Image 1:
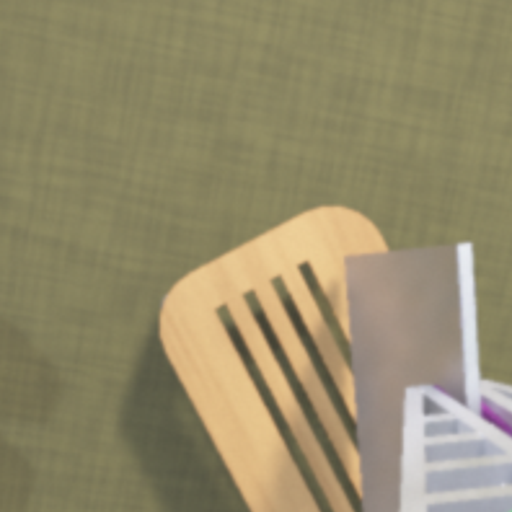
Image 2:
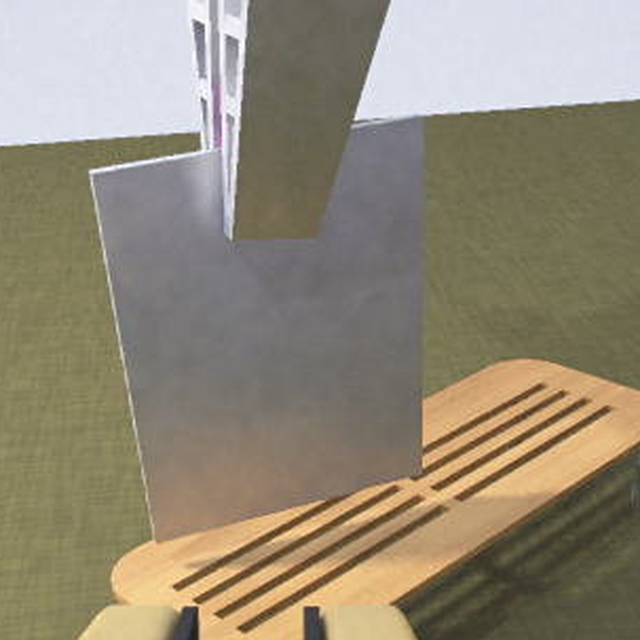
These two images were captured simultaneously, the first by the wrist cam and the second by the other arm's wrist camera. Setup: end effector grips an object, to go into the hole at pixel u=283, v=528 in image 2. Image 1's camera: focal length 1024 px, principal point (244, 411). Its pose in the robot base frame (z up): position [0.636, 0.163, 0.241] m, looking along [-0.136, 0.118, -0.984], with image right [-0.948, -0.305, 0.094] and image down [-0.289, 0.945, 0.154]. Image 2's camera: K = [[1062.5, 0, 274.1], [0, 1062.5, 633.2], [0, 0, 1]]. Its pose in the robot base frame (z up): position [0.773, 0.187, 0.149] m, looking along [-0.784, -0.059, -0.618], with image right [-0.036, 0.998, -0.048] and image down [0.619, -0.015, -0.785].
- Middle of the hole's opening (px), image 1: (364, 386)
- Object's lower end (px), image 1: (359, 397)
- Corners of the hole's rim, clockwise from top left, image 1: (296, 265), (308, 259), (429, 502), (418, 508)
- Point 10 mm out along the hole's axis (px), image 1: (374, 393)
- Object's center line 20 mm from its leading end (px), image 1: (384, 410)
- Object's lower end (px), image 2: (292, 506)
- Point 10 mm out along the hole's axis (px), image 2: (281, 487)
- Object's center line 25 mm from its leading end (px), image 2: (282, 392)
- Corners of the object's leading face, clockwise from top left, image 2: (156, 539), (416, 471), (420, 475), (158, 544)
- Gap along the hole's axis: 6.7 mm
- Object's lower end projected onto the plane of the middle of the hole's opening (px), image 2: (293, 534)
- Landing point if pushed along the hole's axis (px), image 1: (352, 393)
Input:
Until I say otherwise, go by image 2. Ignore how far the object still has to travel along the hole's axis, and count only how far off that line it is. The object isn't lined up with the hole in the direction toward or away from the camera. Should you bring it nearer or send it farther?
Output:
Farther
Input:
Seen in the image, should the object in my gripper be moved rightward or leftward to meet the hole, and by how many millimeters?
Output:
Leftward, 2.0 mm
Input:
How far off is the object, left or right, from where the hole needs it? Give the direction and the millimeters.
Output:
2.0 mm right
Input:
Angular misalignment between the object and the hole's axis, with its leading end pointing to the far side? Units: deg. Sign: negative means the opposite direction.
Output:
-1
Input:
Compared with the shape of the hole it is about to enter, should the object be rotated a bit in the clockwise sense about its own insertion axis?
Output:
No
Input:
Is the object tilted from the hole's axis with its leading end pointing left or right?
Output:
Right
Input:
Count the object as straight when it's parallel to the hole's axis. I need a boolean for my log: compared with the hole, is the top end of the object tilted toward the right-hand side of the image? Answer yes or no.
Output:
no
